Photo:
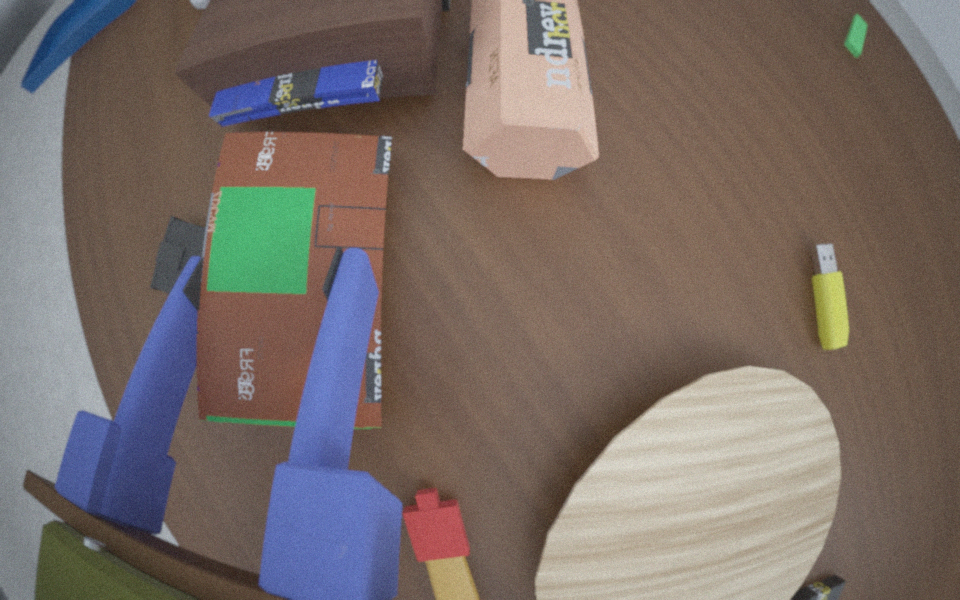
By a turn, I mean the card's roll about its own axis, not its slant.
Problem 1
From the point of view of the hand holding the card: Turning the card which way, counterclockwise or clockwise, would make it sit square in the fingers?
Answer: Counterclockwise
